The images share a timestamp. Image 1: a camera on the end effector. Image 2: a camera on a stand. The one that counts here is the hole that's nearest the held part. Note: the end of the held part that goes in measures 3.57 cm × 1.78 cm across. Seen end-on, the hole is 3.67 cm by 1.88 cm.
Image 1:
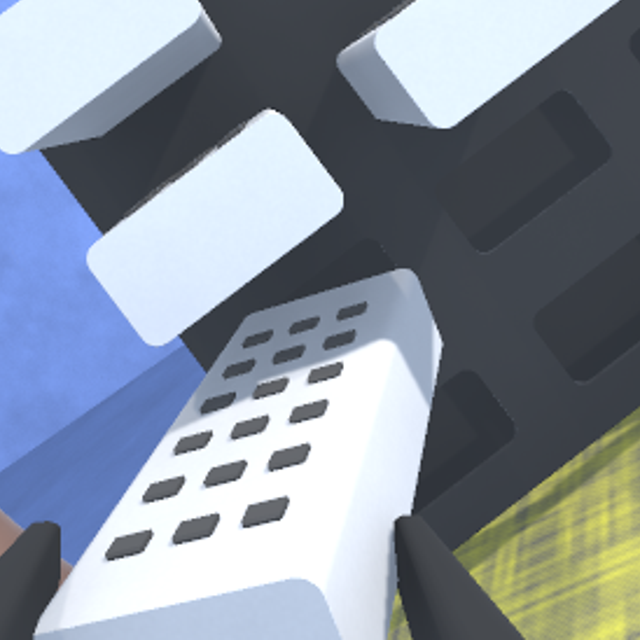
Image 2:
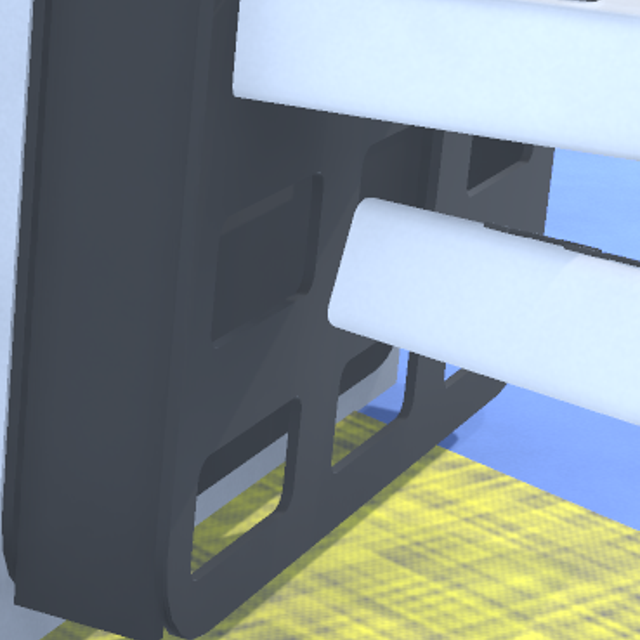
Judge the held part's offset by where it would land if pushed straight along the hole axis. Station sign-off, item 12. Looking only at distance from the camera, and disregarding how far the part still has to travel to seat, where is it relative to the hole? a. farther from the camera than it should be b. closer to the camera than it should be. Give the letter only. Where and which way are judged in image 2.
a
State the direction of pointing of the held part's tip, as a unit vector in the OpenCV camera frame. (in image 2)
[-0.62, -0.24, 0.74]
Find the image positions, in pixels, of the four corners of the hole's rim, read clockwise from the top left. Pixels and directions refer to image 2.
x=220, y=220, x=325, y=168, x=313, y=291, x=209, y=353
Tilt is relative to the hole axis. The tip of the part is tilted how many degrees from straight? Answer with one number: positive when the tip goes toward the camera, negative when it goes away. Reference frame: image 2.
-17°
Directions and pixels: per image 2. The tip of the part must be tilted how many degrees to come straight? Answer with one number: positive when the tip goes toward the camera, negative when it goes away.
+17°
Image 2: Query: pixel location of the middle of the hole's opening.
x=269, y=257
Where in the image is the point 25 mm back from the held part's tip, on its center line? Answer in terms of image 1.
x=314, y=395
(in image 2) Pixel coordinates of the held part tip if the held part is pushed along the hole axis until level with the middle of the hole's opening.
x=275, y=247
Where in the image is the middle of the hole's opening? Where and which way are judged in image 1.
x=328, y=321
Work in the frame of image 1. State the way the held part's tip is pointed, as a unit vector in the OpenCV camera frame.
[0.23, -0.16, 0.96]
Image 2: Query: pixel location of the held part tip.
x=419, y=275
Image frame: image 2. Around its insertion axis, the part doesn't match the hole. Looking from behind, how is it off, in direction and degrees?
Clockwise by 16°
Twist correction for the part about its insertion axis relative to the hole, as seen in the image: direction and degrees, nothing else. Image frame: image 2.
counterclockwise 16°
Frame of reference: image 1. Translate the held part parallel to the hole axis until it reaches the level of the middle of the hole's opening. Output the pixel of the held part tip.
x=332, y=311
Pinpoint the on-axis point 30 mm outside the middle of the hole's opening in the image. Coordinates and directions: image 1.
x=339, y=357
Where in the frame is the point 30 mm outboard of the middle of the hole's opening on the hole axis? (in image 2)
x=478, y=298
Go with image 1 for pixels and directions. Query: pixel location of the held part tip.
x=340, y=334
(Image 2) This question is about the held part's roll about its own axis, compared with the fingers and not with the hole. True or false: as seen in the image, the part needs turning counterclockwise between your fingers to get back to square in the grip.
False
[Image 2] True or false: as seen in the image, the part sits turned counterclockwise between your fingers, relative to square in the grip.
True
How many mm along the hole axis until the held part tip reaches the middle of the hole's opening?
21 mm
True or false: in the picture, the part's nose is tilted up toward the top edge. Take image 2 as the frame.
True
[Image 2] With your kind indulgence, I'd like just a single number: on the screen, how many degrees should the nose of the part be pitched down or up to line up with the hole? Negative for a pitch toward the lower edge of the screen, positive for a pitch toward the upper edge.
-5°
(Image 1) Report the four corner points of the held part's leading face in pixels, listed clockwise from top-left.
x=239, y=317, x=412, y=264, x=446, y=352, x=272, y=400
